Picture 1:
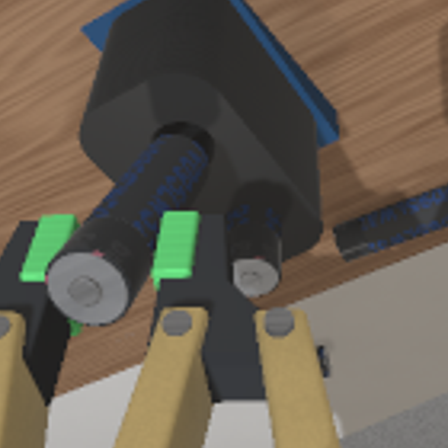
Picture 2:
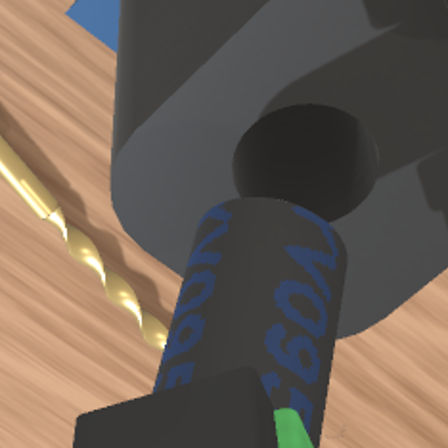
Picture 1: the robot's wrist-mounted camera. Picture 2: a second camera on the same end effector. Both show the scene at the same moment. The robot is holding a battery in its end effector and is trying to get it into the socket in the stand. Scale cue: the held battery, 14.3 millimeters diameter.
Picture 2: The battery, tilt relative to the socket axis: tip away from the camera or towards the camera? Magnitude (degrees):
12° towards
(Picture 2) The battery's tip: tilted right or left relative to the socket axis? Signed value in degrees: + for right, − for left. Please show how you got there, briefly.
Tip at [271, 245]
10 mm back along its center line: [252, 334]
If it were straight, that would be at [280, 317]
The difference has a component of 31.2 px left
At about 11.48 px/mm, that's 31.2 / 11.48 = 2.7 mm
Its tail end leans asin(2.7 / 10) = 16° that way, so its tip points right
Final answer: 16
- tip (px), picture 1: [177, 165]
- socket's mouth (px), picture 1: [183, 148]
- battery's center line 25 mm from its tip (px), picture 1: [139, 217]
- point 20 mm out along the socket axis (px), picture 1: [174, 208]
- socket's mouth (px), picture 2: [305, 166]
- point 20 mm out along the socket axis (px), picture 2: [329, 297]
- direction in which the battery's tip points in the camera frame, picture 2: [0.25, -0.63, 0.73]
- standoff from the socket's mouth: 11.2 mm
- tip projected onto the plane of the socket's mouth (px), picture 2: [262, 176]
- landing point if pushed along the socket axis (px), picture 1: [181, 132]
